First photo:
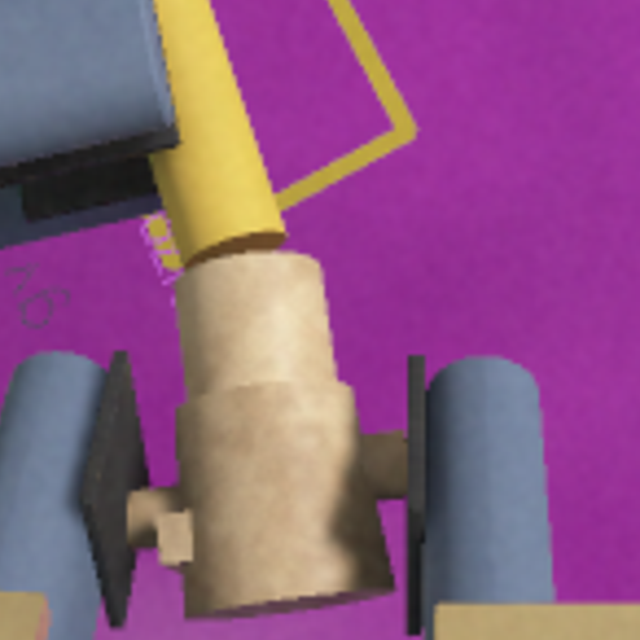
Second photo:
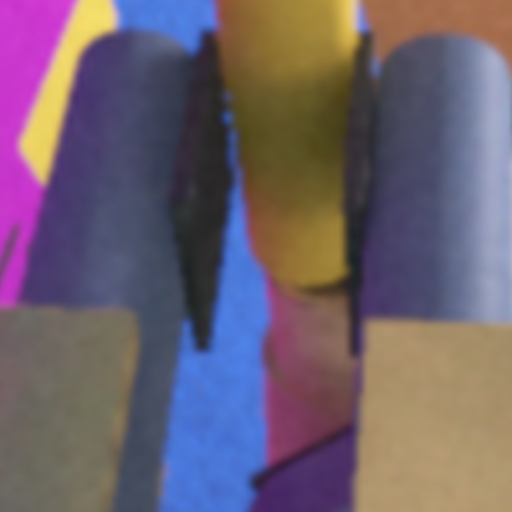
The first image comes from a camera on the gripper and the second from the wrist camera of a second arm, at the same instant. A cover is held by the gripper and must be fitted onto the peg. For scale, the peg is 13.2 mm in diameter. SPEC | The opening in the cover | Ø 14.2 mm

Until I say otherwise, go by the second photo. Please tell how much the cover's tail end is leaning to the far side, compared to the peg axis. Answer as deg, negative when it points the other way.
-10
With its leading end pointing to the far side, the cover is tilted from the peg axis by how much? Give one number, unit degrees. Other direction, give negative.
10
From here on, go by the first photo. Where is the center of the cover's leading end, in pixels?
(246, 275)
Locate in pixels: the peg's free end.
(235, 253)
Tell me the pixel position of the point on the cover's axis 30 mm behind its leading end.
(280, 527)
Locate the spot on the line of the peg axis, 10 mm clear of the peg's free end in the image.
(259, 330)
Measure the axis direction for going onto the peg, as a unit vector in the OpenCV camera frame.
[-0.31, -0.93, 0.20]
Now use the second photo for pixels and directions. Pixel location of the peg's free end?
(307, 235)
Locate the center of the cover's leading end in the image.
(338, 252)
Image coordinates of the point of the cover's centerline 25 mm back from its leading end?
(353, 393)
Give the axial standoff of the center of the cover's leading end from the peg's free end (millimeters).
4.0 mm
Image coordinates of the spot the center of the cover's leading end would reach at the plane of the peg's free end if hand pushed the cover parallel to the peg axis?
(337, 232)
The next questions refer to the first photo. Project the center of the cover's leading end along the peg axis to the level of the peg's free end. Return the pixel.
(236, 244)
